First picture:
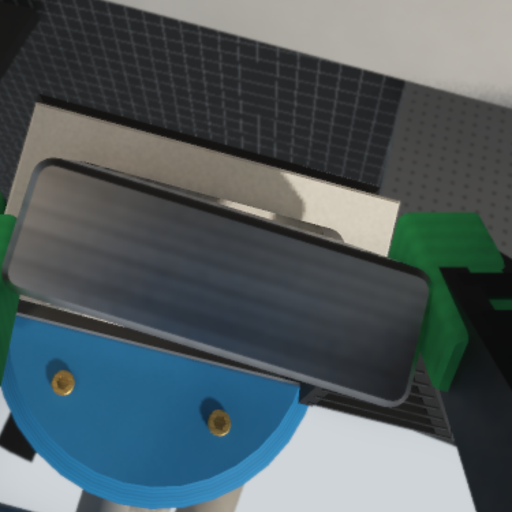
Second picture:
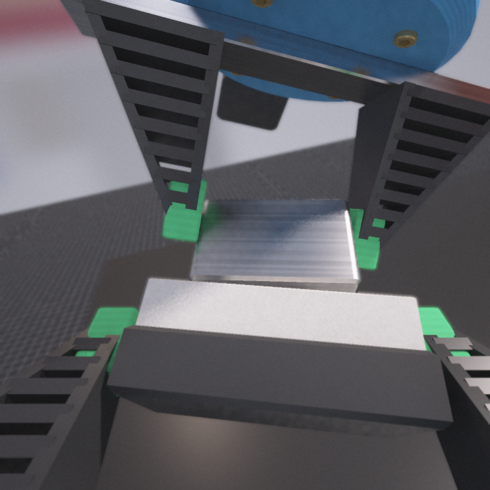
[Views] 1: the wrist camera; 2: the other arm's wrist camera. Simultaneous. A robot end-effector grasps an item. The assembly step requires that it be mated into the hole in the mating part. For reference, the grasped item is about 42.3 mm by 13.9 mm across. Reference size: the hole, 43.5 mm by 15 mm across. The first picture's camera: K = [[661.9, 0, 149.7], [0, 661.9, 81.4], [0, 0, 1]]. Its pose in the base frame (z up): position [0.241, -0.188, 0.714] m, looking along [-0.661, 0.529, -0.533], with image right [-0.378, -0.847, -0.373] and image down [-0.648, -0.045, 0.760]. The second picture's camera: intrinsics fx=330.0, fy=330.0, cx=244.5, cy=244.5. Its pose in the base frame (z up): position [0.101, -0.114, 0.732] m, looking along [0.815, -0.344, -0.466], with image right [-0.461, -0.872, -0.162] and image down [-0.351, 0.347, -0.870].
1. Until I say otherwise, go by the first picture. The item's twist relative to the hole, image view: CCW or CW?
CW
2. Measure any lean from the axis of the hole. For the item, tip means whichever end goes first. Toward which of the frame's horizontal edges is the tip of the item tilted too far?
Toward the bottom edge
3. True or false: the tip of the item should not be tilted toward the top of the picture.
False
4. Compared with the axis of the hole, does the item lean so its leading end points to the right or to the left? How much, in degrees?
1 degree right
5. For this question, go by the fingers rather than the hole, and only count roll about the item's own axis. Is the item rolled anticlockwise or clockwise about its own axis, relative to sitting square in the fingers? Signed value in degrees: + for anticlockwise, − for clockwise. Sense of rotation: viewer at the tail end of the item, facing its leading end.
-17
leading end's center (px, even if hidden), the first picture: (194, 248)
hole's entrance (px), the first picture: (195, 245)
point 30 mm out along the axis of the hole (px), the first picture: (229, 297)
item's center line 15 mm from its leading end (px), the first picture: (206, 263)
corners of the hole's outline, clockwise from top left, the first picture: (67, 156), (348, 233), (324, 333), (38, 257)
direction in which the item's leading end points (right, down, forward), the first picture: [-0.03, 0.13, 0.99]
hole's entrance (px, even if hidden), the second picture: (275, 311)
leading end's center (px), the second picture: (273, 293)
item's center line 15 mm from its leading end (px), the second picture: (274, 246)
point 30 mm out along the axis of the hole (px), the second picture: (280, 216)
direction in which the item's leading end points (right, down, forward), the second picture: [-0.07, 0.81, -0.58]
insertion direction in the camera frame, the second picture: [-0.10, 0.84, -0.54]
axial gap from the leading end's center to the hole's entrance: 5.0 mm
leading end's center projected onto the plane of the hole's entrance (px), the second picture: (271, 311)
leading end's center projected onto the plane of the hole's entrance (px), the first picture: (190, 242)
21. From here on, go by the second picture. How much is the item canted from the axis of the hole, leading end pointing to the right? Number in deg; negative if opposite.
+2
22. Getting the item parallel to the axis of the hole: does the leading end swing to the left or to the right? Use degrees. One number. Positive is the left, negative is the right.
+2
